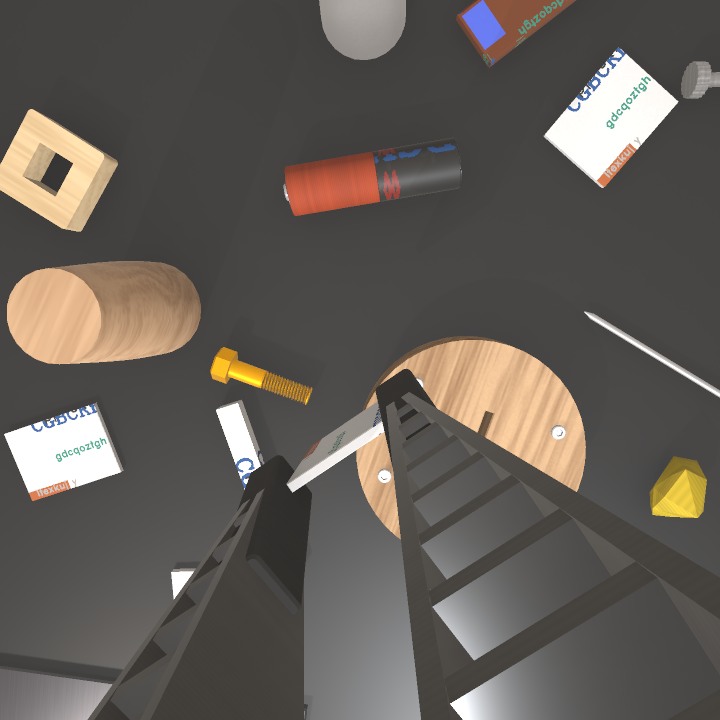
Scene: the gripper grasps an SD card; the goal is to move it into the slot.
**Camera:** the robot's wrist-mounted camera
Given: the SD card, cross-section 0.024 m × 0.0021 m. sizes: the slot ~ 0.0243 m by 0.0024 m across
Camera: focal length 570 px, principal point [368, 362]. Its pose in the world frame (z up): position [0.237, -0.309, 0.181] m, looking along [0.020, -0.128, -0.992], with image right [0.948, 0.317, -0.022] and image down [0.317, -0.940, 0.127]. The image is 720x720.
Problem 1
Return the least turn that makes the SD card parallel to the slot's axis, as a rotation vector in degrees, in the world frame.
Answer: [1, 3, 0]
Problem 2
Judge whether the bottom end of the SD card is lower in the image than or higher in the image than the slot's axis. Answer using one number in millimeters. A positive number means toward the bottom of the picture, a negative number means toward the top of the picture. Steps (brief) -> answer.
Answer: Leading end at [353, 422], slot at [475, 449]
Gap along the axis ≈ 25.7 mm
Pushed straight in, it lands at [357, 402]
Its miss has a component of 46.5 px toward the top of the picture
Scale that way ≈ 3.27 px/mm
Offset = 46.5 / 3.27 = 14.2 mm
Answer: -14.2
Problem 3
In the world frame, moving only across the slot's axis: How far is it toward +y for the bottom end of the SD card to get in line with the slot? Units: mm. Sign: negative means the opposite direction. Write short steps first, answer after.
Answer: Move to the right ≈ 35.4 mm, along [0.95, 0.32, 0.00]
Move toward the bottom of the picture ≈ 14.2 mm, along [0.32, -0.95, 0.00]
y: 35.4 × 0.32 + 14.2 × -0.95 = -2.2 mm
Answer: -2.2
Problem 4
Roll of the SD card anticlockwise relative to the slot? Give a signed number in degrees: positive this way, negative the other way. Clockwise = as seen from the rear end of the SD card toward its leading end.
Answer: -37
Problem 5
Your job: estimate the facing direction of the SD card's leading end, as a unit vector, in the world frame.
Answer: [0.05, -0.01, -1.00]
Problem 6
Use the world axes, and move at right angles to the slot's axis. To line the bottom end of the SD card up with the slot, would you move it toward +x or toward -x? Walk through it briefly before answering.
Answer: Move to the right ≈ 35.4 mm, along [0.95, 0.32, 0.00]
Move toward the bottom of the picture ≈ 14.2 mm, along [0.32, -0.95, 0.00]
x: 35.4 × 0.95 + 14.2 × 0.32 = 38.2 mm
Answer: +x
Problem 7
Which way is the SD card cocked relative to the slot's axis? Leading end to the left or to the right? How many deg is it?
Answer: 3° right
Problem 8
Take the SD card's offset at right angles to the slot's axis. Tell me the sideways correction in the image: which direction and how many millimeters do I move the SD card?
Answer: Right, 35.4 mm
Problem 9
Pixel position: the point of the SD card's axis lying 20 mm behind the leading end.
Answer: [344, 441]
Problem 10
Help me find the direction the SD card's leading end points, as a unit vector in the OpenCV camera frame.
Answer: [0.07, -0.10, 0.99]
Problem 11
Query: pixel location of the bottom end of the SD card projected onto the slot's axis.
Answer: [492, 477]
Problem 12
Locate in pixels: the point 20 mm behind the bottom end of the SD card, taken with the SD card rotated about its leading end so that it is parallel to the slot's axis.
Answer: [348, 443]
